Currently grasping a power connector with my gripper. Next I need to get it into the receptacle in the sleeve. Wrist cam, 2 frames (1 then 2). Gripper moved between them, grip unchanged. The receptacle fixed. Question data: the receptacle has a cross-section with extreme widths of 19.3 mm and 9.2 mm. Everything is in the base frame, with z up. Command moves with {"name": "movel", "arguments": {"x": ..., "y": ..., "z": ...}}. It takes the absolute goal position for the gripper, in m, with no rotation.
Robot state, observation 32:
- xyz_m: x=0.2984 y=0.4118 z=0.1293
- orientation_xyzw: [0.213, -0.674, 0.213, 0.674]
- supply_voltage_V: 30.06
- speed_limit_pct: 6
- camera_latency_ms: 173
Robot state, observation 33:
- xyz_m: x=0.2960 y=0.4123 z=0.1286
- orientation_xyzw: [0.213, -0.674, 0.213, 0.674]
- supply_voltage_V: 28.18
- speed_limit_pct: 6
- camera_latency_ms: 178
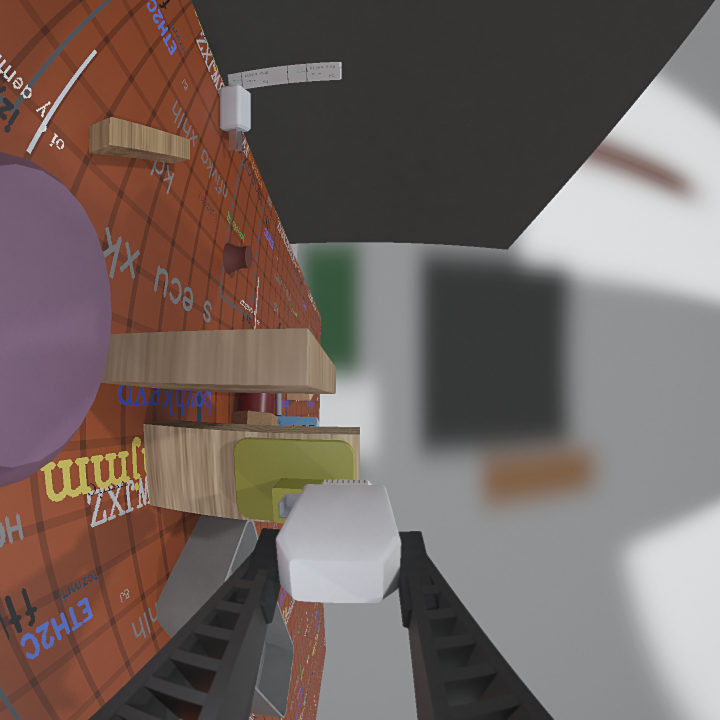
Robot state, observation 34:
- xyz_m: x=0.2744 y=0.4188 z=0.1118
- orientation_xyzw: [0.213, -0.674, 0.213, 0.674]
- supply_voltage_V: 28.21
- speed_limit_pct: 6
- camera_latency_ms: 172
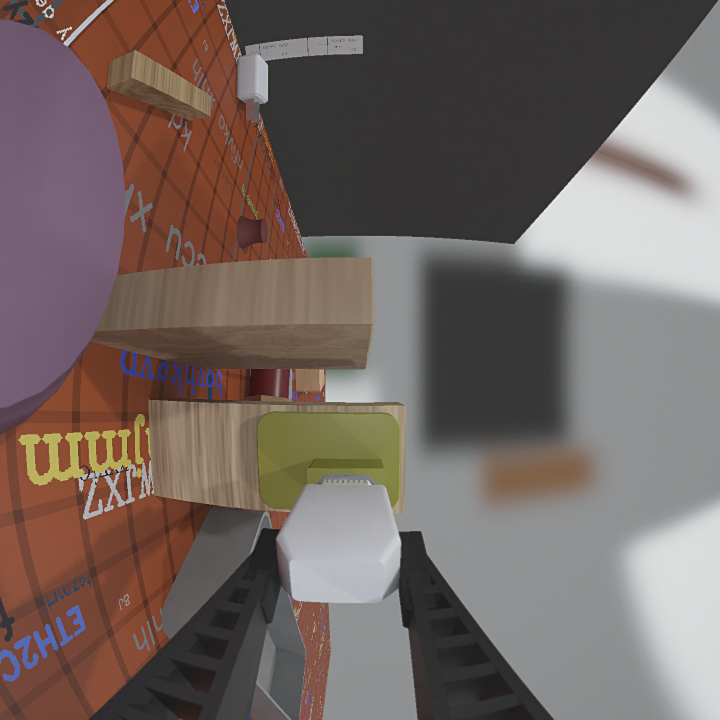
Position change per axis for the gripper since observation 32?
x=-0.0240 y=0.0070 z=-0.0175
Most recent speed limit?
6%
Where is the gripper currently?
x=0.2744 y=0.4188 z=0.1118
